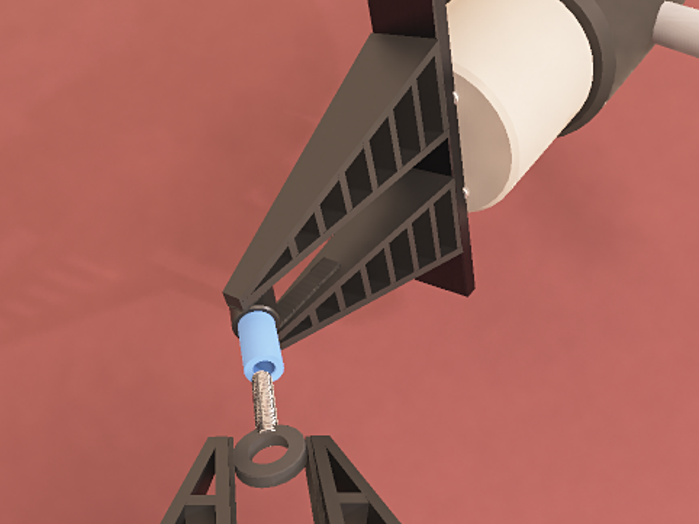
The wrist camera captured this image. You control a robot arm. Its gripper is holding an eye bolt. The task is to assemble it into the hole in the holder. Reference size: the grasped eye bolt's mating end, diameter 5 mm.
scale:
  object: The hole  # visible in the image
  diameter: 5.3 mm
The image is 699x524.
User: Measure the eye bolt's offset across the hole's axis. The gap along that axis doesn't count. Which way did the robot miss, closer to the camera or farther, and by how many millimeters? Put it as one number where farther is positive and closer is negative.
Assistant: -1.1 mm

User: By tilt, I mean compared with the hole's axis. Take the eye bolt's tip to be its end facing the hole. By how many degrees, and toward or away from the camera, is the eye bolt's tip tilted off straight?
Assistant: 11 degrees, away from the camera.

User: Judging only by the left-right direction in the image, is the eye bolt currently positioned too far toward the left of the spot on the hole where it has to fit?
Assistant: Yes

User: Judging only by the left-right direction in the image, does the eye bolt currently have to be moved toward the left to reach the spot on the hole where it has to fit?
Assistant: No

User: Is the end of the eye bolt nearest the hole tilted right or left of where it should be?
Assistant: right

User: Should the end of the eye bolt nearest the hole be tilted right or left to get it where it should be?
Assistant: left

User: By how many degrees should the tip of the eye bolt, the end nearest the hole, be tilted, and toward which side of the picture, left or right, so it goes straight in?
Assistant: 2° to the left
